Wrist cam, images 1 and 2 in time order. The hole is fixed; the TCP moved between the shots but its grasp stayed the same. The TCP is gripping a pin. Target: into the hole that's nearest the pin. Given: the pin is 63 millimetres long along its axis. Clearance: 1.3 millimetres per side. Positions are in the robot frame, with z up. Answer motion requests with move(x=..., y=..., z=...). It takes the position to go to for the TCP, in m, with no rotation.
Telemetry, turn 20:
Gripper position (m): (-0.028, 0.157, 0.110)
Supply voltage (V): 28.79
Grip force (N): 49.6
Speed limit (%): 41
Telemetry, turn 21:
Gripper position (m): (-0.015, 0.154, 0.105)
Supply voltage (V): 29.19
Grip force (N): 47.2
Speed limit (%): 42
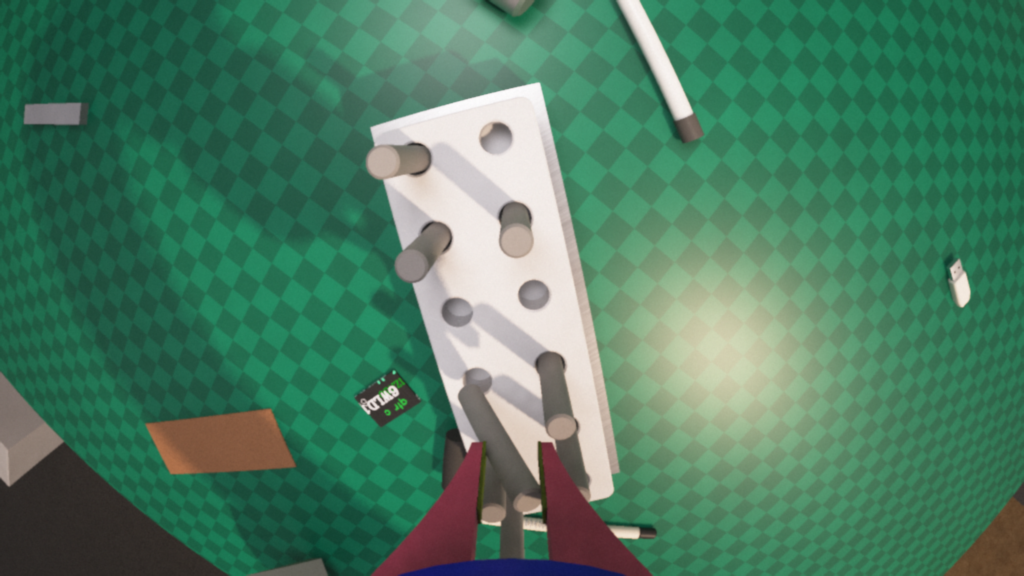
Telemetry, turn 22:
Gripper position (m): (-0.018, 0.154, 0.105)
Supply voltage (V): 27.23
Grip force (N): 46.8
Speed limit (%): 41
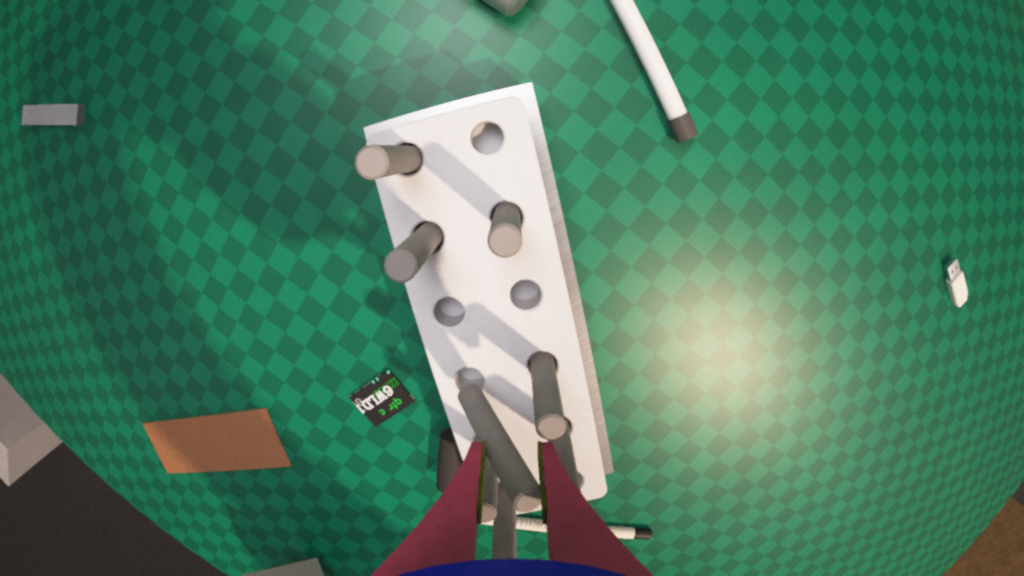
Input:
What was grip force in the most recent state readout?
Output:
46.8 N

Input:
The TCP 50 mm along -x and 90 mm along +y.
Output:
move(x=-0.068, y=0.244, z=0.105)

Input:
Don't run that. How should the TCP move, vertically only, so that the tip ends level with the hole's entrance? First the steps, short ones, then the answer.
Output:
Now at (-0.018, 0.154, 0.105)
Move by (0.000, 0.000, -0.012)
x: -0.018 + 0.000 = -0.018
y: 0.154 + 0.000 = 0.154
z: 0.105 - 0.012 = 0.093
=> move(x=-0.018, y=0.154, z=0.093)

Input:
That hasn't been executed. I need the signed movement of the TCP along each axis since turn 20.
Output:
(0.010, -0.003, -0.005)
